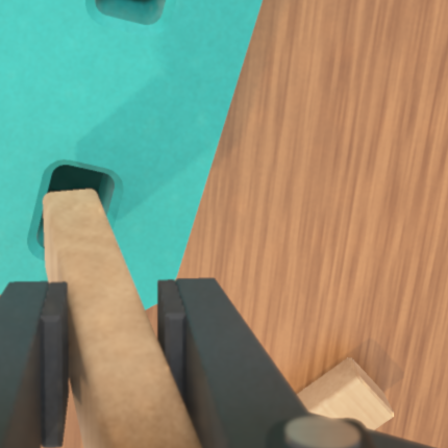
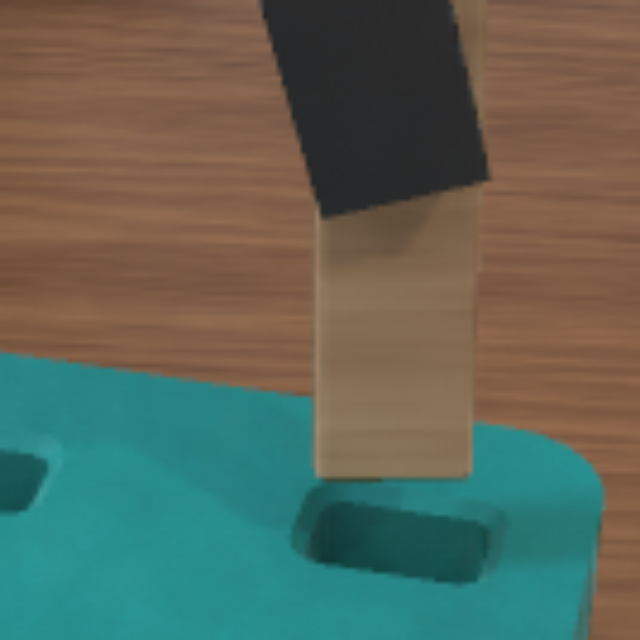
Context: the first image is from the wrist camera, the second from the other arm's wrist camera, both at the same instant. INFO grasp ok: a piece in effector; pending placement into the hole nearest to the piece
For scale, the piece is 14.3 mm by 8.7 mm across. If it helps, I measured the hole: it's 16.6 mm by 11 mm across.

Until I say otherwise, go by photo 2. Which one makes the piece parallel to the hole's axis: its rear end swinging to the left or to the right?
right
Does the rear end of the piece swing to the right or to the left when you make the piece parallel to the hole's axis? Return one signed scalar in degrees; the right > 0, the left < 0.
2
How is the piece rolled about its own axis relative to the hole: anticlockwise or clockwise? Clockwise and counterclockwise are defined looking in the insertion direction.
anticlockwise
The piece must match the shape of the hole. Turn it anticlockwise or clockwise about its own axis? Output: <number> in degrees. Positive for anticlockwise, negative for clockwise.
-14
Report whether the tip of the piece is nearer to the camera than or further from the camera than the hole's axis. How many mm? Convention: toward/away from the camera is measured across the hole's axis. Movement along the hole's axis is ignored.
0.5 mm nearer
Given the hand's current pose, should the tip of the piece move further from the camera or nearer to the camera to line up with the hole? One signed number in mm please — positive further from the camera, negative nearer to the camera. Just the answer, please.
0.5
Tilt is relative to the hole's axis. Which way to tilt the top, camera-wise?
Toward the camera.
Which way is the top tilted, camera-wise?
Away from the camera.
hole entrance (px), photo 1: (74, 215)
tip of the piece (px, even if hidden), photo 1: (70, 229)
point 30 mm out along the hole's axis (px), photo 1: (66, 313)
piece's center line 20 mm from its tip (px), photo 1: (89, 292)
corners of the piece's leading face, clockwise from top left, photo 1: (45, 194), (93, 190), (94, 263), (48, 268)
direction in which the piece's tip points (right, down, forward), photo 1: [-0.22, -0.29, 0.93]
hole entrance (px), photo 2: (400, 530)
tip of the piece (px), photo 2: (391, 463)
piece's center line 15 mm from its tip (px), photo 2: (393, 308)
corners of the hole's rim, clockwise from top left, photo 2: (325, 485), (496, 511), (477, 578), (300, 551)
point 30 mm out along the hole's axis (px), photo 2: (416, 246)
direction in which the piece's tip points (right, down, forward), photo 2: [-0.04, 0.87, 0.48]
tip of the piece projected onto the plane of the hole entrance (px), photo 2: (387, 533)
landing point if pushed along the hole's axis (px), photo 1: (72, 209)
